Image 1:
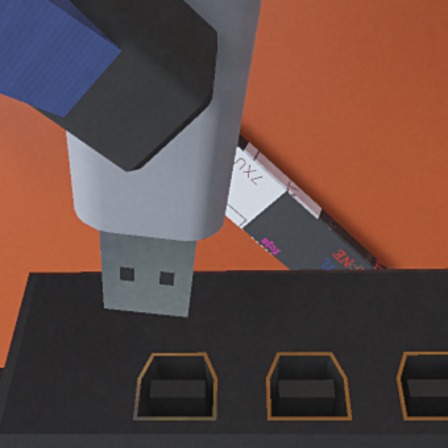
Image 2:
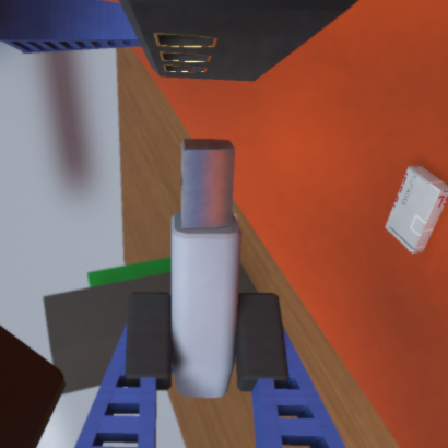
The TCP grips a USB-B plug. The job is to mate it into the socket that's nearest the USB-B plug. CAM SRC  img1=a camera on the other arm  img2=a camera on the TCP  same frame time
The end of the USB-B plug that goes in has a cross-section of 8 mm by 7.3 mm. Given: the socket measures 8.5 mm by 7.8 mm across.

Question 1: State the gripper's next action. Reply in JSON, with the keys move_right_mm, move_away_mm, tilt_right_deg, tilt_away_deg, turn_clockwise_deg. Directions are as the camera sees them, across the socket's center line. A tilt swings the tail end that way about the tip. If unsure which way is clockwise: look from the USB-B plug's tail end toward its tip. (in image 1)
{"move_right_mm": 0.4, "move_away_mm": -4.3, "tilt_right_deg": -9, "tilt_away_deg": -1, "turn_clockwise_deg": -2}
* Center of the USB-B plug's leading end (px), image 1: (150, 284)
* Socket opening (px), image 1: (177, 385)
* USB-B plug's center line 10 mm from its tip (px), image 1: (153, 212)
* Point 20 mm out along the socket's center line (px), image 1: (154, 282)
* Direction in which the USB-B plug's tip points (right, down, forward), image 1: [-0.12, 0.62, 0.78]
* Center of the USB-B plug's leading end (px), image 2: (207, 143)
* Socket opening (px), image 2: (185, 41)
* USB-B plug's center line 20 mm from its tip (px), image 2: (204, 268)
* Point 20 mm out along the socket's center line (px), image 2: (177, 180)
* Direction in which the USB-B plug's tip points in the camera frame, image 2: [-0.01, -0.94, -0.34]
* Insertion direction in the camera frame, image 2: [0.05, -0.98, -0.20]
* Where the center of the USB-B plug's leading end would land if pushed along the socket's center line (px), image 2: (214, 40)
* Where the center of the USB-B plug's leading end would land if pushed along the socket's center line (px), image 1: (166, 354)
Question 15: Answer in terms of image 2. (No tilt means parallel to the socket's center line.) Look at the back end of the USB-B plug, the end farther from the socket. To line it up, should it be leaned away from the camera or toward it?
Toward it
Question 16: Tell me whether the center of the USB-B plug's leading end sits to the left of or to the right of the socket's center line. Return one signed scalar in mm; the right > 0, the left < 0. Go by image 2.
4
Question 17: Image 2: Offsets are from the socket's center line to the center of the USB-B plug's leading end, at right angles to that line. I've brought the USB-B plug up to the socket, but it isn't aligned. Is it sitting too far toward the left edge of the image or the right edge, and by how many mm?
The right edge, 4 mm
